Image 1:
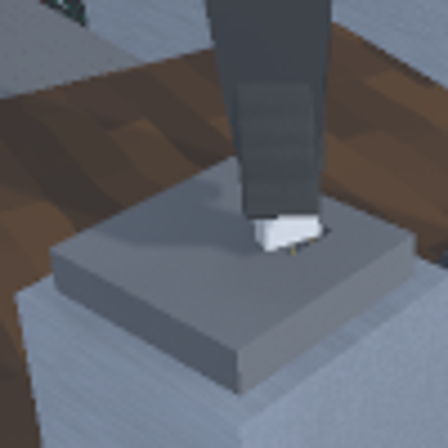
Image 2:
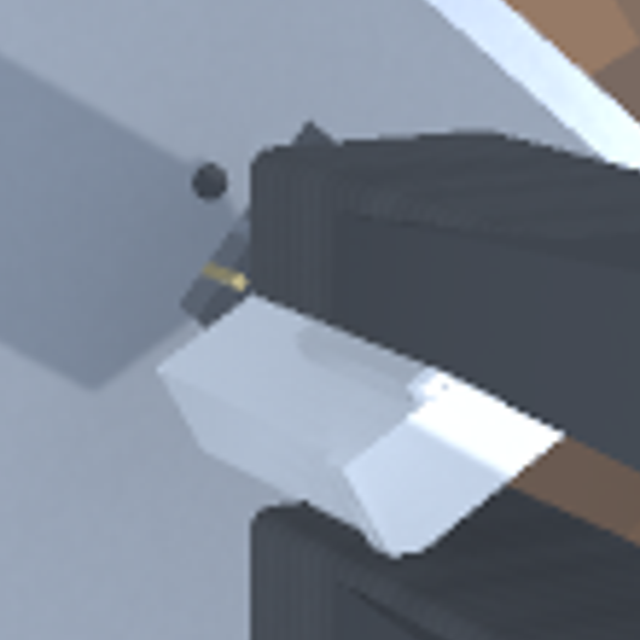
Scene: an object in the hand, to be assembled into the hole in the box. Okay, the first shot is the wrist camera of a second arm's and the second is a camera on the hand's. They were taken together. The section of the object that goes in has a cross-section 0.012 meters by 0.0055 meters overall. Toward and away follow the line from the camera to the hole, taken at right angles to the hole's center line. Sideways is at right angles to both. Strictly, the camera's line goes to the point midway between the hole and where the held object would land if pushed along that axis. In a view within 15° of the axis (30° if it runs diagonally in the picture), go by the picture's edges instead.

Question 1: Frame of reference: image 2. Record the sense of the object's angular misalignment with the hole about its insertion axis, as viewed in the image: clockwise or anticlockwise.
clockwise
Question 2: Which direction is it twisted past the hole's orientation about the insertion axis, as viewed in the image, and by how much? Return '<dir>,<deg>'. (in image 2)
clockwise,20.0
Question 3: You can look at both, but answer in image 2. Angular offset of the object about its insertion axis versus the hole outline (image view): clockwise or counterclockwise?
clockwise
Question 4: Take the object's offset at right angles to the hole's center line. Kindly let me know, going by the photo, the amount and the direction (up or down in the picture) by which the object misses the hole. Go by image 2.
Down, 5 mm
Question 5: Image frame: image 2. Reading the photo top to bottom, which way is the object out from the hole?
Toward the bottom
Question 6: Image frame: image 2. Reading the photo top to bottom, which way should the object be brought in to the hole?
Toward the top
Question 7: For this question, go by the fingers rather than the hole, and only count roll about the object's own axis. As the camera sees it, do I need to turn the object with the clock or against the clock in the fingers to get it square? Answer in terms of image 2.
with
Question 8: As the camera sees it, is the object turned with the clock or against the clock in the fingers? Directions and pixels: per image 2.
against
